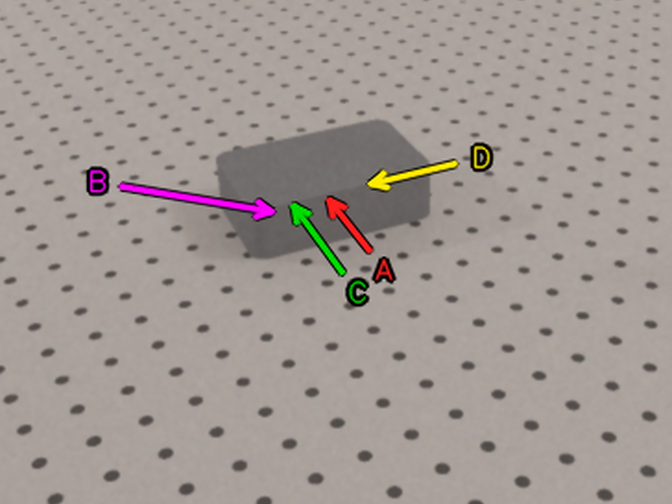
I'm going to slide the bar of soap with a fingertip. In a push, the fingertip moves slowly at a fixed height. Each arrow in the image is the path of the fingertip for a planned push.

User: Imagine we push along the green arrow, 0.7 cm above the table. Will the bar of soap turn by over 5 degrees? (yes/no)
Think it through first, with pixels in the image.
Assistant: The push goes from (342, 272) to (294, 206).
In the image, it goes mostly up.
The center of mass is at (323, 185). Projected to the push's height, it's at (324, 194).
The push's line passes left of the center of mass.
Pushing up, left of the center of mass, turns it clockwise.
Answer: yes
